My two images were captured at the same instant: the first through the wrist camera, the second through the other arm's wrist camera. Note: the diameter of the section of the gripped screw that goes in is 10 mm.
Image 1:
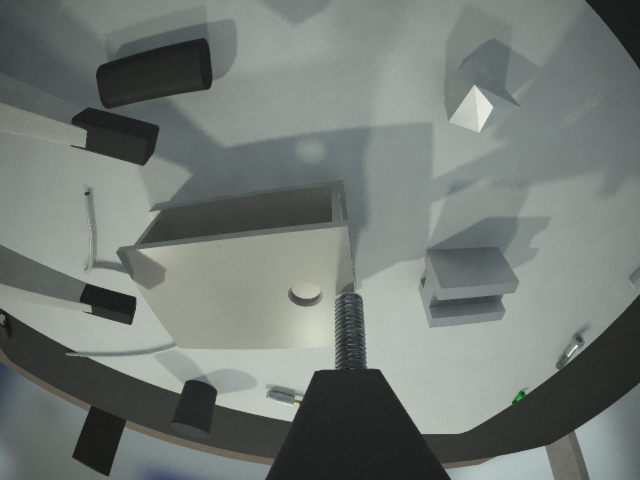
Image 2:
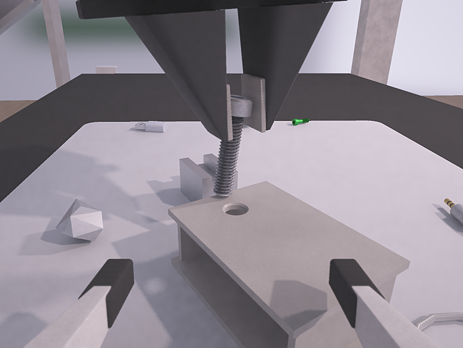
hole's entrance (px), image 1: (305, 295)
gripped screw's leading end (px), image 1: (348, 299)
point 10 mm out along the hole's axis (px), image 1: (303, 317)
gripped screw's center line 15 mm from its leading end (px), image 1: (350, 337)
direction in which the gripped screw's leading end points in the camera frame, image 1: [0.03, -0.70, 0.72]
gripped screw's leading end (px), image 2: (222, 192)
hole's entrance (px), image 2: (235, 208)
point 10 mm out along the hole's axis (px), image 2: (236, 189)
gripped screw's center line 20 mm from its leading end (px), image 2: (228, 155)
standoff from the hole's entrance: 2 mm
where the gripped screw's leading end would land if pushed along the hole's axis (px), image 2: (222, 195)
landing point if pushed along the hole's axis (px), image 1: (348, 295)

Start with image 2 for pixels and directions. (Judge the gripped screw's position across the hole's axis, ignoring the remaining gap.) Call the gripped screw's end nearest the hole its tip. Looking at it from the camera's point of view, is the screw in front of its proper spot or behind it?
behind

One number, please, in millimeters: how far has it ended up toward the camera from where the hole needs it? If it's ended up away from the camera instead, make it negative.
-13 mm

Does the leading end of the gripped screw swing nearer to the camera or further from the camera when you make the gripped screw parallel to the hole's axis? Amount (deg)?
further, 4°

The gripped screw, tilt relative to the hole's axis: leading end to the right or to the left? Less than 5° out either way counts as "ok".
left

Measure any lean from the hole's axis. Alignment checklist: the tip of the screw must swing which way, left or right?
right
